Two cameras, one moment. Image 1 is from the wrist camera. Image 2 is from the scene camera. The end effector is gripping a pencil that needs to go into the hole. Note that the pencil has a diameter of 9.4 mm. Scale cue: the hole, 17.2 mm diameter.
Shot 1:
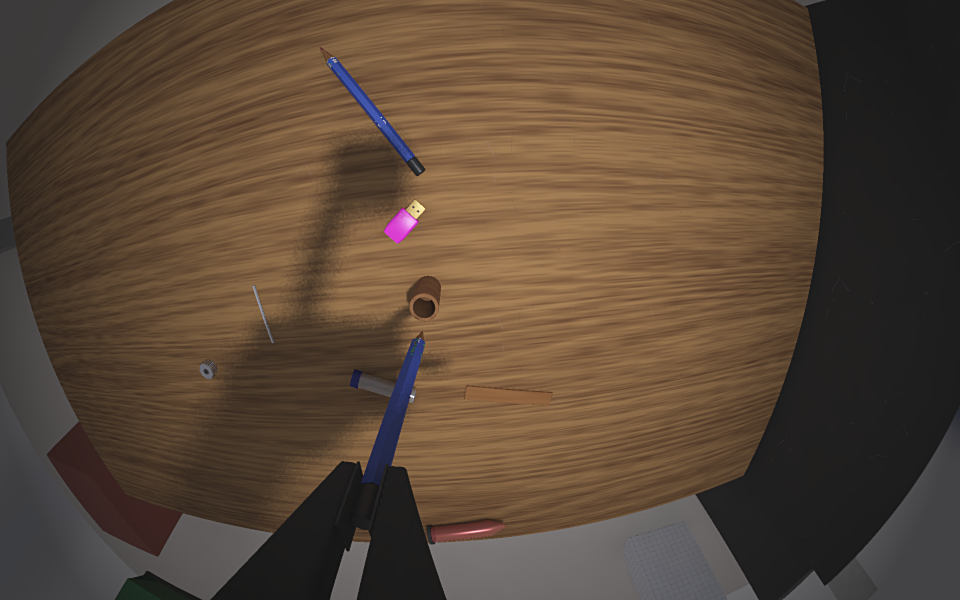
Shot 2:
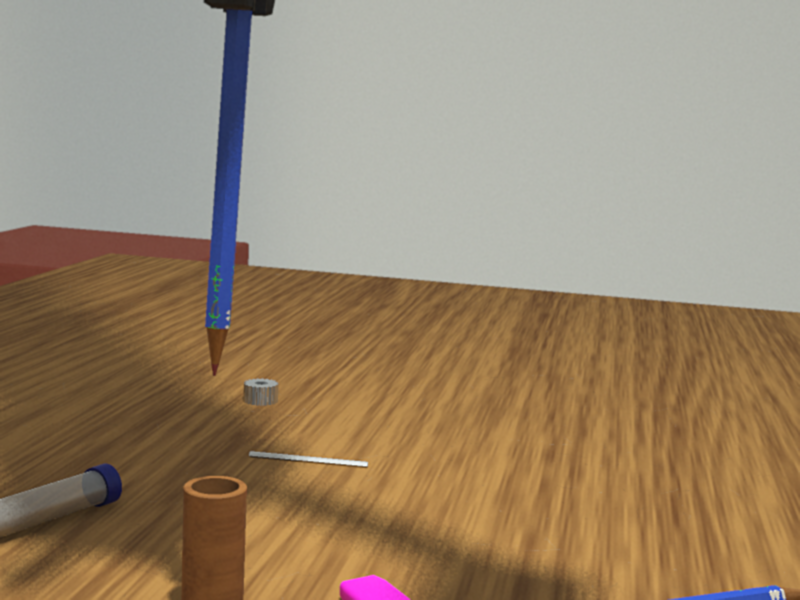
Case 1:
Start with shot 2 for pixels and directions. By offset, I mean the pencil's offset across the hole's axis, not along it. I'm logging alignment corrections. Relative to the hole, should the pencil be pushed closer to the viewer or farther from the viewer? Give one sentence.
It should be pushed farther from the viewer.

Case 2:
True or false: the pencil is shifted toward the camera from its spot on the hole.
True

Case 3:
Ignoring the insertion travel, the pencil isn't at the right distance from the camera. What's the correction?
Move it farther from the camera.

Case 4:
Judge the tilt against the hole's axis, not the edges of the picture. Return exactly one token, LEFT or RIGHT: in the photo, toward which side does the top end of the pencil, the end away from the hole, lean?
RIGHT

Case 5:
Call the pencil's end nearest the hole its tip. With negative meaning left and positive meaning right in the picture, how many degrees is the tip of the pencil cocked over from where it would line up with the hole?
-2.5°

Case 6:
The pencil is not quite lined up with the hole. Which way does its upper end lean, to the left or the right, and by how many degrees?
To the right, 2.5°

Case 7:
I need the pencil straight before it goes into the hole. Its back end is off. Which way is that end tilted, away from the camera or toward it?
Away from the camera.

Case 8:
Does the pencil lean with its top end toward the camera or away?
away

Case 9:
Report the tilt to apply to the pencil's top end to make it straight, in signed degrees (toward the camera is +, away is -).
+2.6°

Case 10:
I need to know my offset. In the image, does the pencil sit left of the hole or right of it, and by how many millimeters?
Left of it, 1.4 mm

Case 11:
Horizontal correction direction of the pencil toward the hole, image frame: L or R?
R

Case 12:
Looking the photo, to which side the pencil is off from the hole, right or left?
Left
